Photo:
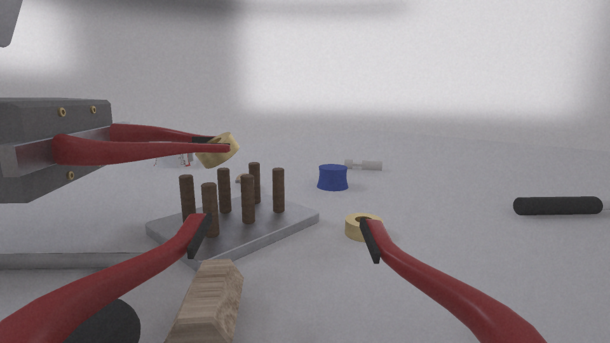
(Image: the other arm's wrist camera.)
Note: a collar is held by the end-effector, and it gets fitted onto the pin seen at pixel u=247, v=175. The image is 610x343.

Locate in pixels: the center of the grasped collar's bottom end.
(222, 156)

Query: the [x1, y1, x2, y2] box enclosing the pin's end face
[241, 174, 252, 176]

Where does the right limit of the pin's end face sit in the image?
(252, 175)

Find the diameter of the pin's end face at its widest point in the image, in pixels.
11 px

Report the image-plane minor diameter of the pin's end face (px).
3 px

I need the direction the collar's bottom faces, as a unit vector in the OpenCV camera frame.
[0.45, 0.78, 0.44]

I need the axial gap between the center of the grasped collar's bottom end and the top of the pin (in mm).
13 mm

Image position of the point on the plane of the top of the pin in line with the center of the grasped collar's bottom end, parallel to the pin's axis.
(223, 175)

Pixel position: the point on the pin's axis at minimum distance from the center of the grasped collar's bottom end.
(246, 156)

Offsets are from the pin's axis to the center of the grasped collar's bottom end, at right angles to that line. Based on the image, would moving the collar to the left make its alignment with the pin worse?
Yes

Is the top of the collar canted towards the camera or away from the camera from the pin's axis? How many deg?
Towards, 8°

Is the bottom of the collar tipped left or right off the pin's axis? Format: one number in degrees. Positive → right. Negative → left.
30

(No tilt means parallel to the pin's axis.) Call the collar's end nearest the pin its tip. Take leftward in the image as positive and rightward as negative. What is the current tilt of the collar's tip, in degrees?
-30°
